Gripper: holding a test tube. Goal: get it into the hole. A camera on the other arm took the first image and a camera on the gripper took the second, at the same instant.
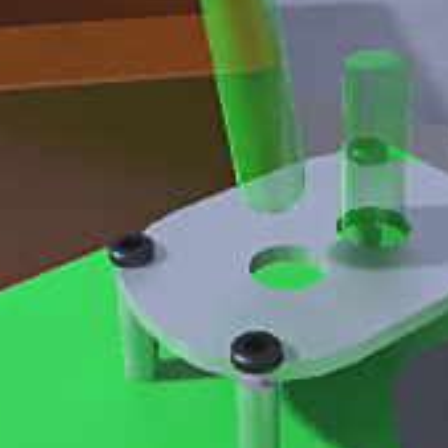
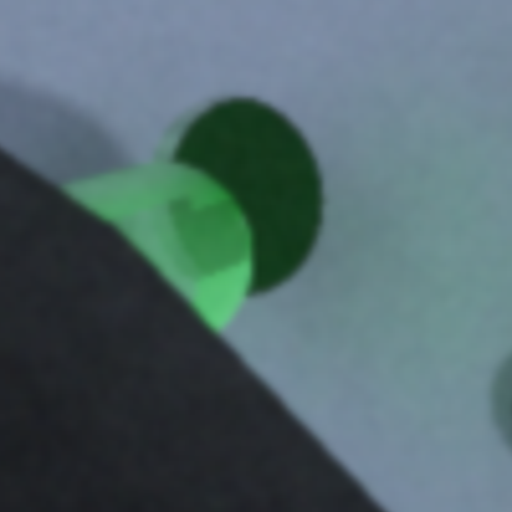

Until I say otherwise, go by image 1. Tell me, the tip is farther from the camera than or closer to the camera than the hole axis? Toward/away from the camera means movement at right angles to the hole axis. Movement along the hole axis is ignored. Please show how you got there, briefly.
Image 1: tip at (277, 208), hole at (287, 266)
Image 2: tip at (187, 245), hole at (234, 194)
Let g be the gap along the axis, d the offset away from image 1's camera, and s the offset to the right in image 1
s ≈ -1.2 mm
In image 1 it looks 7.6 mm out along the axis: 0.82 g + 0.57 d = 7.6
In image 2 it looks 2.4 mm across the axis (down is positive): 0.93 d - 0.38 s = 2.4
Solving: g = 7.8 mm, d = 2.1 mm
Answer: Farther
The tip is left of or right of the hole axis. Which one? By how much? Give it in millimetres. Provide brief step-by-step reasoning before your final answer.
Tip at (277, 208), hole at (287, 266)
Gap along the axis ≈ 7.7 mm
Pushed straight in, it lands at (278, 257)
Its miss has a component of 9.2 px left
Scale that way ≈ 7.55 px/mm
Offset = 9.2 / 7.55 = 1.2 mm
Answer: 1.2 mm left
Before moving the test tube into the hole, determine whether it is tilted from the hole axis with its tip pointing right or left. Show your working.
Tip at (277, 208)
20 mm back along its center line: (251, 68)
If it were straight, that would be at (274, 67)
The difference has a component of 23.6 px left
At about 8.26 px/mm, that's 23.6 / 8.26 = 2.9 mm
Its tail end leans asin(2.9 / 20) = 8° that way, so its tip points right
Answer: Right
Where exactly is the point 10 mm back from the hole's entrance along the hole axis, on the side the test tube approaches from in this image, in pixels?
(286, 201)
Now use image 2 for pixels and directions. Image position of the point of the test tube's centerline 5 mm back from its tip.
(161, 255)
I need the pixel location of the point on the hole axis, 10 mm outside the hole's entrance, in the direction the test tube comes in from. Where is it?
(161, 196)
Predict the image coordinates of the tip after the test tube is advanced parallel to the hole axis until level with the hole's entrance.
(243, 242)
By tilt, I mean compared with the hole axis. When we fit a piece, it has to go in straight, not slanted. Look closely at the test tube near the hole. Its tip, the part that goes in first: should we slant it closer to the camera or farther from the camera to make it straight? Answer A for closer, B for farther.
A
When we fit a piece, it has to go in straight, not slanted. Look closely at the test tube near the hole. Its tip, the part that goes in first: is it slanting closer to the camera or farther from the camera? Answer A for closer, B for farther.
B
